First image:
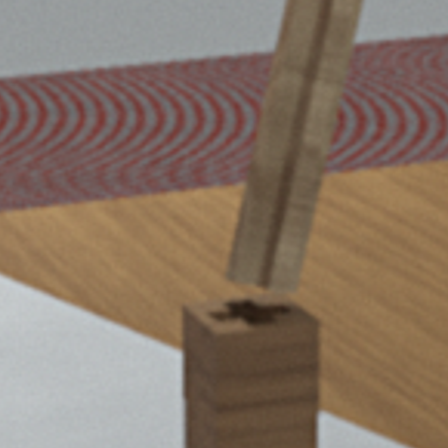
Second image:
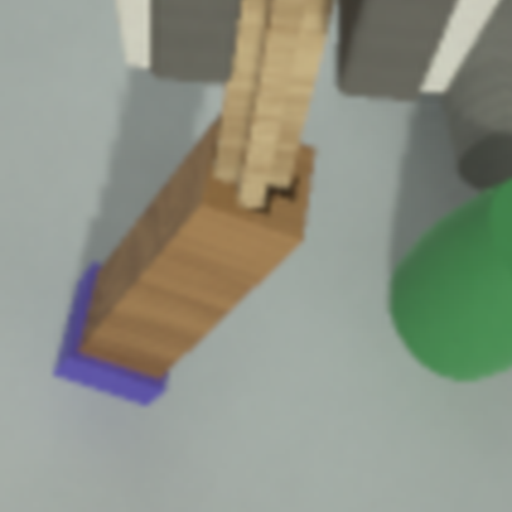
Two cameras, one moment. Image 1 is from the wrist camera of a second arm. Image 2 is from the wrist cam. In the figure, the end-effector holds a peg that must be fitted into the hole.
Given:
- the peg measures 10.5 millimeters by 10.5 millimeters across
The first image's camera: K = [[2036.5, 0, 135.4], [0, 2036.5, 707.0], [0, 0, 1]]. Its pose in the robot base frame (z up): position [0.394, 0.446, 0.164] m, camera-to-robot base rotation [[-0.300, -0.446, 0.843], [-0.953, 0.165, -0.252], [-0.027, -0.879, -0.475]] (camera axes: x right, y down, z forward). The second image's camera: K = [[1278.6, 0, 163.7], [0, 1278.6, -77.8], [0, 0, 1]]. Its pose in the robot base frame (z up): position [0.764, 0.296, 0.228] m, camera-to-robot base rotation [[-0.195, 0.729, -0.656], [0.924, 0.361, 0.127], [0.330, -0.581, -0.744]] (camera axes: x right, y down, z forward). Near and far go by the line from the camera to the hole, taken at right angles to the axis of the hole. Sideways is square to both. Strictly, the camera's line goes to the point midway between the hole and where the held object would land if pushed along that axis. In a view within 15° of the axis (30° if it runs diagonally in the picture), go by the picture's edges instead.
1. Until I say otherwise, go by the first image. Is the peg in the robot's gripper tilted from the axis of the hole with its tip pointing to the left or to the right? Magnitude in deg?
Left, 13°
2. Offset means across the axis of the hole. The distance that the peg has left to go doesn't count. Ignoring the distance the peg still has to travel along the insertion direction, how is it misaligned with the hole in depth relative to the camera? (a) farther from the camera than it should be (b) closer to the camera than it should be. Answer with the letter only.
a
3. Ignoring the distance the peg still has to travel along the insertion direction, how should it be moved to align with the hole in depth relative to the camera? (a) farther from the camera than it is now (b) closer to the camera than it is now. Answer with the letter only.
b
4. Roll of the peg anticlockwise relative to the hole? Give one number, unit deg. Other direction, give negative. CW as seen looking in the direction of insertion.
+8
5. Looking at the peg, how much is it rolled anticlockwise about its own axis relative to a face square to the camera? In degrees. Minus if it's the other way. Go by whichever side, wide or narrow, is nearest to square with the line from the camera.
+30
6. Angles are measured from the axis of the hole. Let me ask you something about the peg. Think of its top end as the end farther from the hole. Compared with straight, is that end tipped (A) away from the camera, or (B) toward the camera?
A
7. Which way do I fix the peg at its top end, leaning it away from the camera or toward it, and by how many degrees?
Toward the camera, 14°
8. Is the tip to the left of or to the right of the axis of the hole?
Right
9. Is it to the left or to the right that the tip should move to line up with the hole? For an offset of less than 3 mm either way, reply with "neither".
neither
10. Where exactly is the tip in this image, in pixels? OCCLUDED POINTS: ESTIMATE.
[260, 286]
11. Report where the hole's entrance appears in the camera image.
[249, 312]
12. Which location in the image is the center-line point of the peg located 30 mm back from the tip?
[307, 76]
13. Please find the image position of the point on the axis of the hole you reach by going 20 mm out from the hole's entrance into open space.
[249, 174]
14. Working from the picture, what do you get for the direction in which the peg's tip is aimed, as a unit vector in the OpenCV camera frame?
[-0.21, 0.94, 0.25]
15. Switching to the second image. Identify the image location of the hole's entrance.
[260, 175]
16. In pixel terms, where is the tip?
[252, 171]
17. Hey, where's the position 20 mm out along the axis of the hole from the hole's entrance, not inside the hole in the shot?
[318, 110]
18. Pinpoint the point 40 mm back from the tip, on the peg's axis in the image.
[277, 38]
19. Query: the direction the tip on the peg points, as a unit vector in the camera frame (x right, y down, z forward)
[-0.01, 0.55, 0.84]
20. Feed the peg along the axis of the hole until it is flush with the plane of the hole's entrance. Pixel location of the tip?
[244, 181]
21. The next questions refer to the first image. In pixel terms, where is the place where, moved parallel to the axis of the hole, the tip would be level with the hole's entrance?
[260, 306]
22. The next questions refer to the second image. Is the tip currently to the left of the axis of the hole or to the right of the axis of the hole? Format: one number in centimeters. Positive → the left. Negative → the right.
+0.13
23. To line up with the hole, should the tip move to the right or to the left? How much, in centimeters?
Right, 0.13 cm
